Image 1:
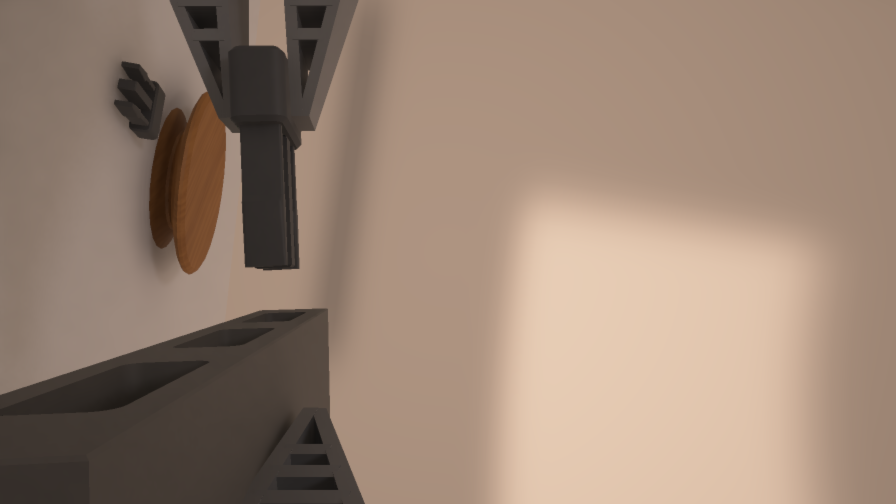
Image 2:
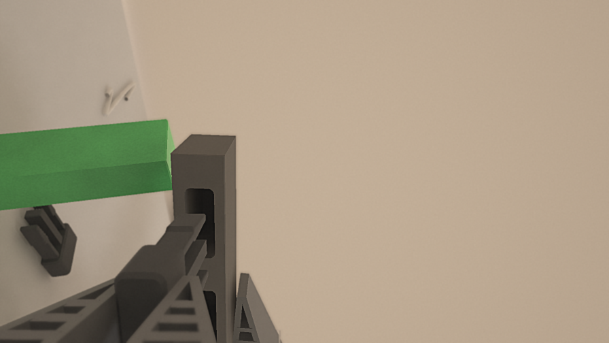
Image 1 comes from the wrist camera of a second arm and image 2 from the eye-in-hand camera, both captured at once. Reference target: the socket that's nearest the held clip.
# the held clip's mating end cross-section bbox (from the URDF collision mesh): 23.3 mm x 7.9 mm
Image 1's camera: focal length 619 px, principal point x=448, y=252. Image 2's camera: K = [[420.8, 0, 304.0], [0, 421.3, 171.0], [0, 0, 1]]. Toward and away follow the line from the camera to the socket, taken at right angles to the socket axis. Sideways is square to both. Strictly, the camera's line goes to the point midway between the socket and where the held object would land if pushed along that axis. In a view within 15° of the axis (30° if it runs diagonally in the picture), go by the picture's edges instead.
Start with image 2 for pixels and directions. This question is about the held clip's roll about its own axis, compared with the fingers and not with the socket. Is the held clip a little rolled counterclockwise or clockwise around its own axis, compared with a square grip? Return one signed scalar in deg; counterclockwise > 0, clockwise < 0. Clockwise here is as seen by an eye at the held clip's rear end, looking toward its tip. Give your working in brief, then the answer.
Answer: Across its tip, its midline runs from x=181, y=245 to x=206, y=245
Square in the fingers, that would run from x=181, y=245 to x=206, y=245
So it's rolled about 0°
So: 0
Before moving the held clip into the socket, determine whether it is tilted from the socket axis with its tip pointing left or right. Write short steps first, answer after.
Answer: Tip at x=194, y=245
20 mm back along its center line: x=175, y=278
If it were straight, that would be at x=177, y=281
The difference has a component of 3.2 px left
At about 3.87 px/mm, that's 3.2 / 3.87 = 0.8 mm
Its rear end leans asin(0.8 / 20) = 2° that way, so its tip points right
So: right
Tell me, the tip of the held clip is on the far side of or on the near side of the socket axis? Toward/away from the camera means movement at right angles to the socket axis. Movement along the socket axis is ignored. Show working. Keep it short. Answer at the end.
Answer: Image 2: tip at x=194, y=245, socket at x=200, y=224
Image 1: tip at x=274, y=268, socket at x=276, y=316
Let g be the gap along the axis, d the offset away from image 2's camera, and s the offset to the right in image 2
s ≈ 1.2 mm
In image 2 it looks 6.6 mm out along the axis: 0.45 g + 0.89 d - 0.01 s = 6.6
In image 1 it looks 10.2 mm out along the axis: 1.0 g - 0.06 d - 0.04 s = 10.2
Solving: g = 10.4 mm, d = 2.2 mm
So: far side
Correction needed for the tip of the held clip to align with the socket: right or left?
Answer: left
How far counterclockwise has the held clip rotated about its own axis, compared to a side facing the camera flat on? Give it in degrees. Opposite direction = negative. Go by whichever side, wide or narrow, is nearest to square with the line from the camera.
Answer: 30
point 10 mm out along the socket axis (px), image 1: x=275, y=270
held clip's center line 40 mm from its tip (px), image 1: x=267, y=81
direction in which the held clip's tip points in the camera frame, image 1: [0.06, 1.00, -0.06]
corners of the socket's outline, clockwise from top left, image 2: x=184, y=188, x=213, y=188, x=215, y=258, x=187, y=257
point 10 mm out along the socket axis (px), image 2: x=193, y=237
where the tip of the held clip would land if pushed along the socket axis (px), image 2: x=200, y=231
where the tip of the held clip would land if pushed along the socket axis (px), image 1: x=275, y=317
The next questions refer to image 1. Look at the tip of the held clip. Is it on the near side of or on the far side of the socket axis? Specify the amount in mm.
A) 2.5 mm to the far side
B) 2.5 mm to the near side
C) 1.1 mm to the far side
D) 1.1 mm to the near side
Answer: B
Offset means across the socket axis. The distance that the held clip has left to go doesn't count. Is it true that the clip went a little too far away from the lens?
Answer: No
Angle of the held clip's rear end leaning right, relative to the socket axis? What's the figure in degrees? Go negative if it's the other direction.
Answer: -1
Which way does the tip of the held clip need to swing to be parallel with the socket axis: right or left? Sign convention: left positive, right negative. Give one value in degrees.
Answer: 1
